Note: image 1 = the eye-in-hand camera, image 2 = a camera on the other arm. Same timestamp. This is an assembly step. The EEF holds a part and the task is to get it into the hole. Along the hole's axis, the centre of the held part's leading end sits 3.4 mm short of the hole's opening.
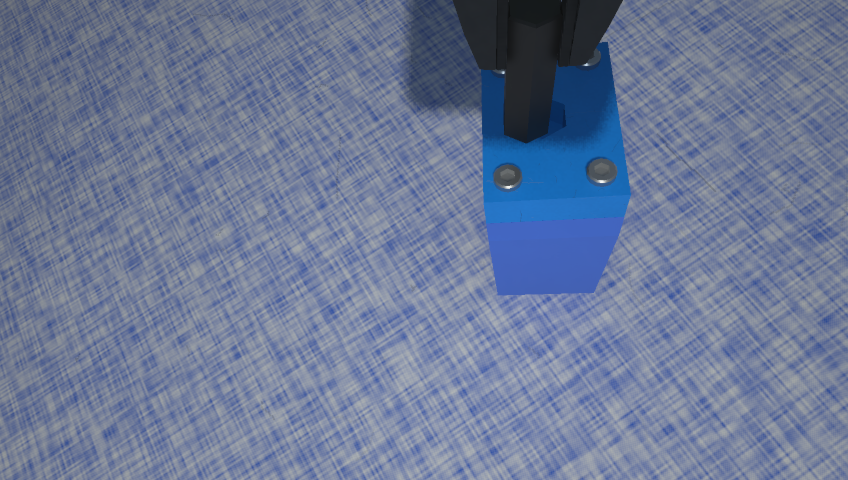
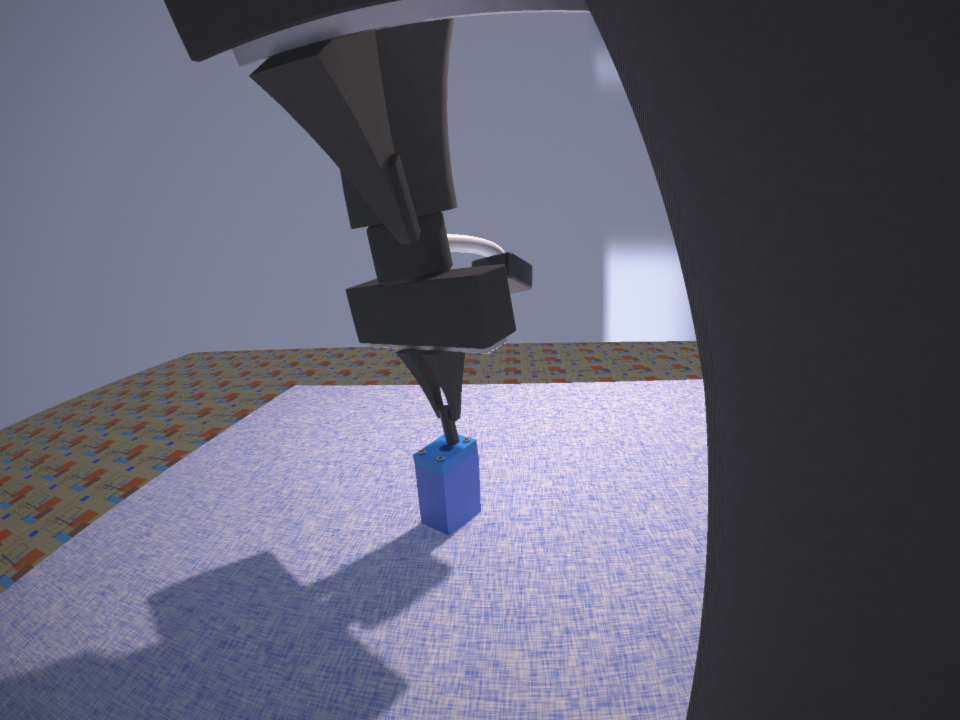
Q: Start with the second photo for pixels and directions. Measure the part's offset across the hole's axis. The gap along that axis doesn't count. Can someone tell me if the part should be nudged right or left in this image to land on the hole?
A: It should be nudged left.
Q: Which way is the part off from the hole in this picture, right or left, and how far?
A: Right, 6 mm
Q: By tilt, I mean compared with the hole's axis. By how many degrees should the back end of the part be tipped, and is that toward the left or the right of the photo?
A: 5°, toward the right.
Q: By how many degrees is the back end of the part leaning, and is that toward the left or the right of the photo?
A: 5°, toward the left.
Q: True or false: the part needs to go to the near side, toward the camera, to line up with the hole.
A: True
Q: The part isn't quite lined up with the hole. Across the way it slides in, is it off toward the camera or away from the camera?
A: away
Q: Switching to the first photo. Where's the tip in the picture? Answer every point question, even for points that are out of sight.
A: [525, 125]
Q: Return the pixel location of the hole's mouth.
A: [540, 116]
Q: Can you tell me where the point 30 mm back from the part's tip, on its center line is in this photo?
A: [533, 14]
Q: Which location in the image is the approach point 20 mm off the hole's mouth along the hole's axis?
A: [542, 53]
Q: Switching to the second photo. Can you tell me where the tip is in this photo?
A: [453, 442]
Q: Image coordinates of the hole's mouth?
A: [446, 448]
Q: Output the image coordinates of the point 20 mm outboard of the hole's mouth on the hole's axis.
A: [442, 426]
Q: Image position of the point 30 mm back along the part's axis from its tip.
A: [445, 409]
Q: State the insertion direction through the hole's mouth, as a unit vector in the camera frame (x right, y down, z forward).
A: [0.11, 0.94, 0.32]
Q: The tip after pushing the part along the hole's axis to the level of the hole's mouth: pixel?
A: [453, 446]
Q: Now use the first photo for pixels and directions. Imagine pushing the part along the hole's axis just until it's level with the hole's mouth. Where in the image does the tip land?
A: [525, 135]
